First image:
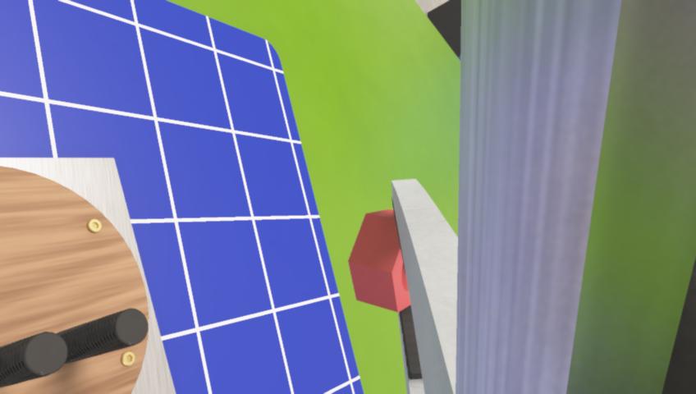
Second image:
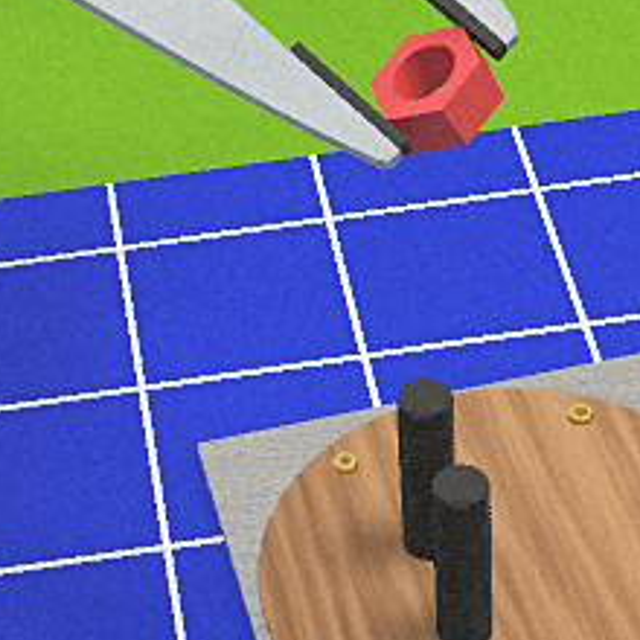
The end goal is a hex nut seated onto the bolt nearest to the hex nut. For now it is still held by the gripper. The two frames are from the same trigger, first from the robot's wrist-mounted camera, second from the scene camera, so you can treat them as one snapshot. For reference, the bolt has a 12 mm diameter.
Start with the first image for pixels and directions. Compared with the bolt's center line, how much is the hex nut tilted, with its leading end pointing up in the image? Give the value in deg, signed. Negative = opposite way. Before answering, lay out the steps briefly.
Leading end at (371, 253)
10 mm back along its center line: (413, 262)
If it were straight, that would be at (410, 241)
The difference has a component of 21.5 px down in the image
At about 4.72 px/mm, that's 21.5 / 4.72 = 4.6 mm
Its rear end leans asin(4.6 / 10) = 27° that way, so its leading end points up in the image
So: 27
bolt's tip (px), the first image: (132, 326)
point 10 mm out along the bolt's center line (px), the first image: (151, 320)
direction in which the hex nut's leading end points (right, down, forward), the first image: [-0.85, -0.16, 0.49]
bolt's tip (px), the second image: (460, 483)
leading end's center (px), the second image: (450, 108)
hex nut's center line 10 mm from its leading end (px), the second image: (424, 73)
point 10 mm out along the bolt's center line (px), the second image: (459, 447)
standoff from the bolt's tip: 92.7 mm
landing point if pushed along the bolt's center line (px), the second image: (460, 483)
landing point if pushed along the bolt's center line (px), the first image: (132, 326)

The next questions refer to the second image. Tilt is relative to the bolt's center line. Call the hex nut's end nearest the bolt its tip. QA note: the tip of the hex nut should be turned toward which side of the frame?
Left
